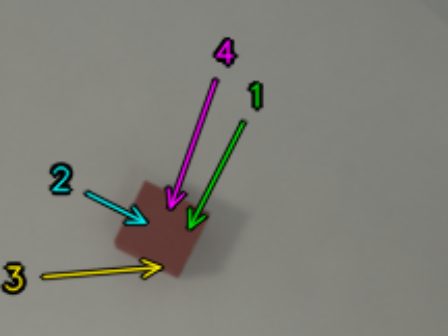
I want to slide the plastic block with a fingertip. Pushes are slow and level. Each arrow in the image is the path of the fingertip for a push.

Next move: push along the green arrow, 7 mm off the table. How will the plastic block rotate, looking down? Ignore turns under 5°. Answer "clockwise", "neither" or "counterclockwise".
clockwise
